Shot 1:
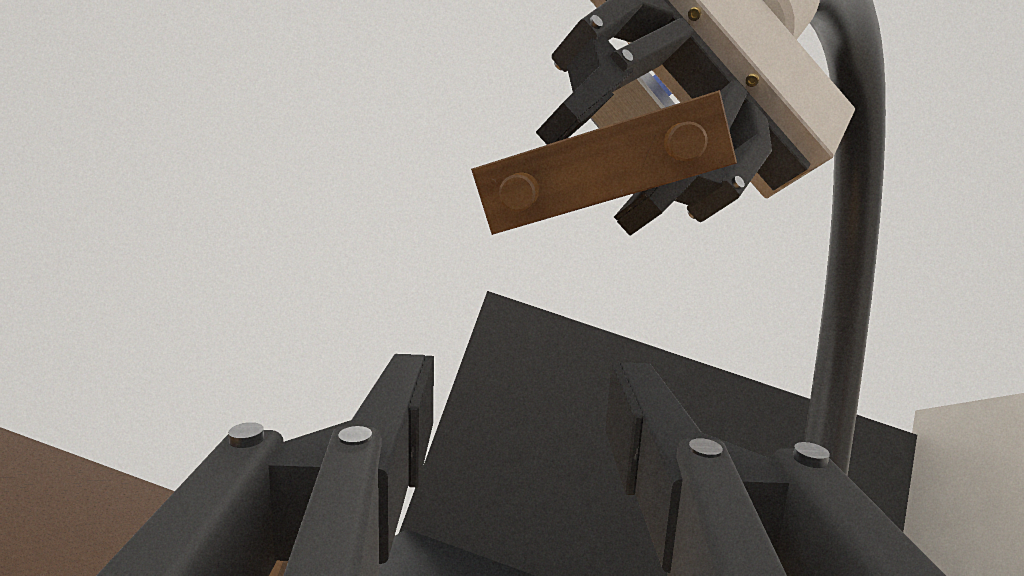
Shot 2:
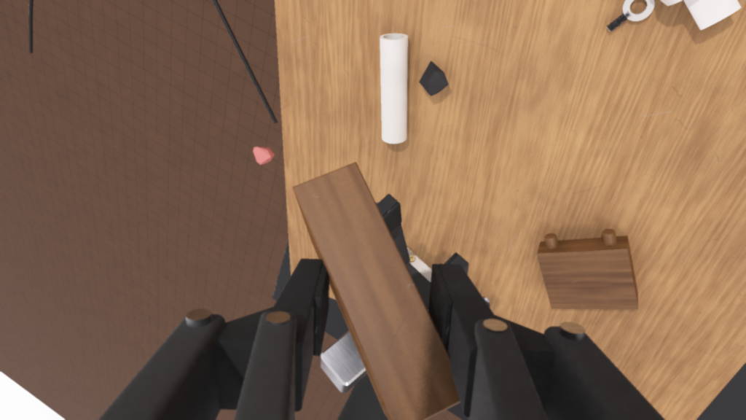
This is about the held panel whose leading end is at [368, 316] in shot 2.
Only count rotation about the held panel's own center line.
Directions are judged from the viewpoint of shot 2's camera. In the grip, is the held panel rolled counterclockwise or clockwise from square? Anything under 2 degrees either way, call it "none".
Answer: counterclockwise

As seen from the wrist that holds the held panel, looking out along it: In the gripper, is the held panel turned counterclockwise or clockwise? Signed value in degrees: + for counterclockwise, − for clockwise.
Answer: 26.3

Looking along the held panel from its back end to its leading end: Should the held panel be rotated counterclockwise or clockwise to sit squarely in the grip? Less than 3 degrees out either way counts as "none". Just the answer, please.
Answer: clockwise

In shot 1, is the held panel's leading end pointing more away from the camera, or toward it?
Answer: toward
